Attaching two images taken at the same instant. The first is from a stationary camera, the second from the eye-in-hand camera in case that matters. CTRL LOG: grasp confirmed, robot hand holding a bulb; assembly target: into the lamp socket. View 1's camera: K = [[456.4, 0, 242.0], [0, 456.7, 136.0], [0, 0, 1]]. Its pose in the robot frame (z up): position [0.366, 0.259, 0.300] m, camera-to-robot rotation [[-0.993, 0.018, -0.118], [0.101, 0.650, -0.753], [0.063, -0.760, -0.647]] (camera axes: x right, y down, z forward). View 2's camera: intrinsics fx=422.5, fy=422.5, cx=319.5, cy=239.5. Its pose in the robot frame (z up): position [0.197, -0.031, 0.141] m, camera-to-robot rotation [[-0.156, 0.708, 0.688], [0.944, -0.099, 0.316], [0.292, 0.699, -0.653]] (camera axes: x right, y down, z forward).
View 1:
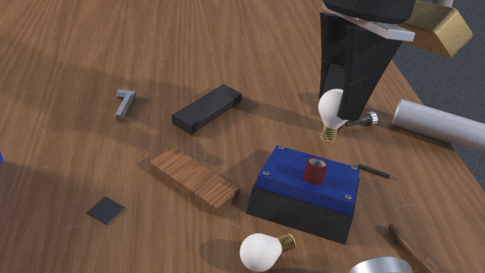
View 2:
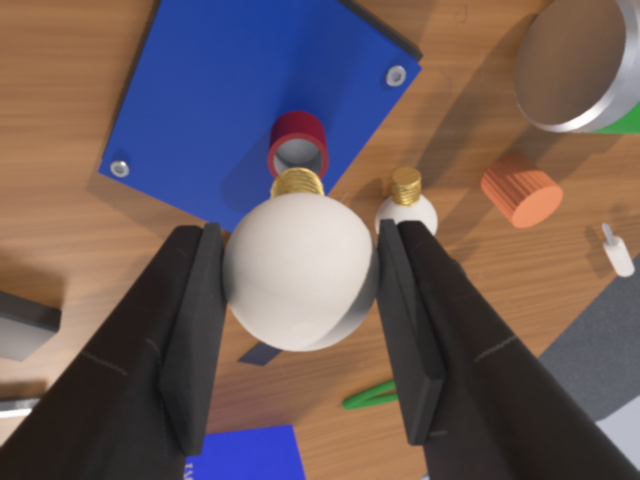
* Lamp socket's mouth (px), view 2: (298, 161)
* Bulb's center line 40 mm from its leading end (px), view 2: (304, 324)
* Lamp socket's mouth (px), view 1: (317, 162)
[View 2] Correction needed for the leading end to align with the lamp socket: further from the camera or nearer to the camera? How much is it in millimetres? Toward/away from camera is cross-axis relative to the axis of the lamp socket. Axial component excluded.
Further, 4 mm
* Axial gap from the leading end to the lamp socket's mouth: 21 mm
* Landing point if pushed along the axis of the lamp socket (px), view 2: (296, 148)
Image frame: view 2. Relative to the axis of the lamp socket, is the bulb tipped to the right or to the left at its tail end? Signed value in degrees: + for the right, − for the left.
1
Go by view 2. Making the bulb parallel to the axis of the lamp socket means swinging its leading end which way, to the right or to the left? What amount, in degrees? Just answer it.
Right, 1 deg
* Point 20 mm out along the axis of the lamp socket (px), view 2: (299, 201)
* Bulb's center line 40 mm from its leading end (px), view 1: (340, 91)
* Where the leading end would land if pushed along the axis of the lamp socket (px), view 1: (321, 162)
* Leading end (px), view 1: (327, 138)
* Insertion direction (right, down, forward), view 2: [-0.05, -0.61, 0.79]
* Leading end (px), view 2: (297, 189)
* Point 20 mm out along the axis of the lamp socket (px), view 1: (323, 140)
